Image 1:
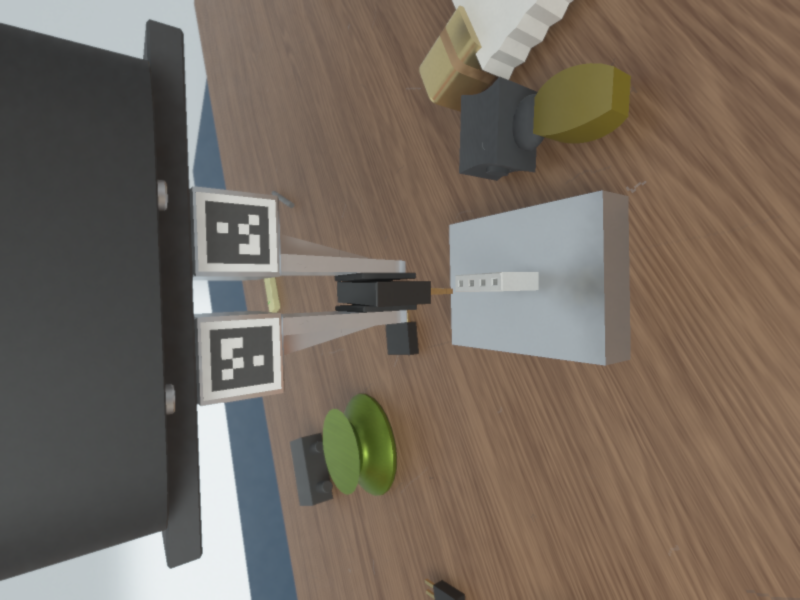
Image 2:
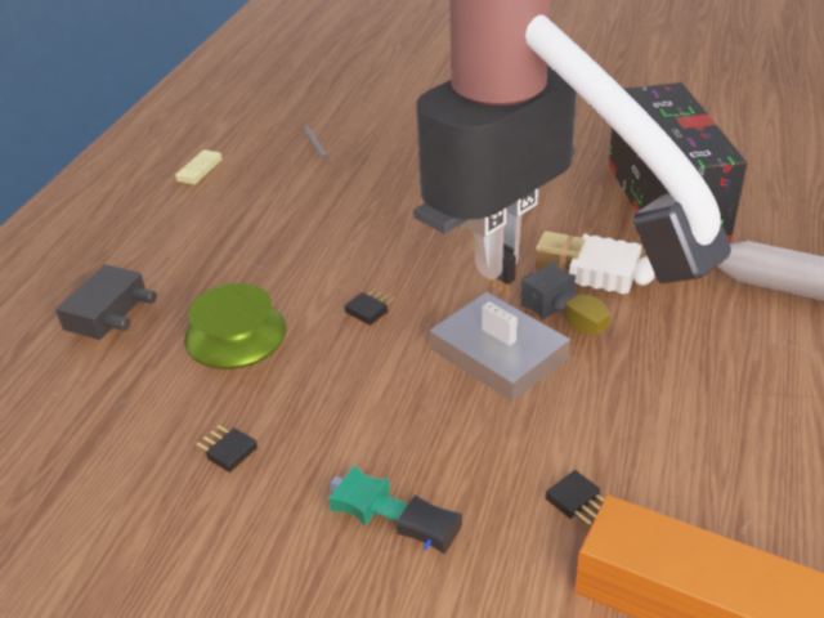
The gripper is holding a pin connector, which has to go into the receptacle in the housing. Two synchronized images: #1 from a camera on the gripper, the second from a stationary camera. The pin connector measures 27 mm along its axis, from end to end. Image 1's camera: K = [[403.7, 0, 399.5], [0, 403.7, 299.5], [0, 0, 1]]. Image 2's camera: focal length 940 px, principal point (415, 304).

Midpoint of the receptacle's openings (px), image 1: (476, 282)
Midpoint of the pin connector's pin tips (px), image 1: (434, 290)
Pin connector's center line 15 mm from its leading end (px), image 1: (392, 291)
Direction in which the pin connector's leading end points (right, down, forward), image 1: [0.82, -0.04, 0.58]
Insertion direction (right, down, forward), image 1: [0.82, -0.03, 0.57]
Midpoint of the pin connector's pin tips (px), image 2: (497, 288)
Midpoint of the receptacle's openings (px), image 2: (499, 311)
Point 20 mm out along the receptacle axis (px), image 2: (499, 283)
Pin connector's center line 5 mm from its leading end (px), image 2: (497, 281)
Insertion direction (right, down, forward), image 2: [0.04, 0.78, 0.63]
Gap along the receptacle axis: 18 mm
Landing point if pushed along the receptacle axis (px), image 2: (496, 313)
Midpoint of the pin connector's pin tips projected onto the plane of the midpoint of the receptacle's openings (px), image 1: (476, 289)
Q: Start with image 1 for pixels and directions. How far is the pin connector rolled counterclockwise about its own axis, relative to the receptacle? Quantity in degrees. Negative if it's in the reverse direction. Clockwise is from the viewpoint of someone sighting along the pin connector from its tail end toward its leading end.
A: -3
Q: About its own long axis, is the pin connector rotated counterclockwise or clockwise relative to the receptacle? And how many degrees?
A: 3° clockwise
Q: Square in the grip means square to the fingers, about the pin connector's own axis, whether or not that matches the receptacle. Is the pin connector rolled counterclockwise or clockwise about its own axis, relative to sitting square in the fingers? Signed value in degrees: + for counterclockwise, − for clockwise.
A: -3
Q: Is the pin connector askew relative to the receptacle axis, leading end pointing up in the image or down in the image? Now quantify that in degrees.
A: 0°
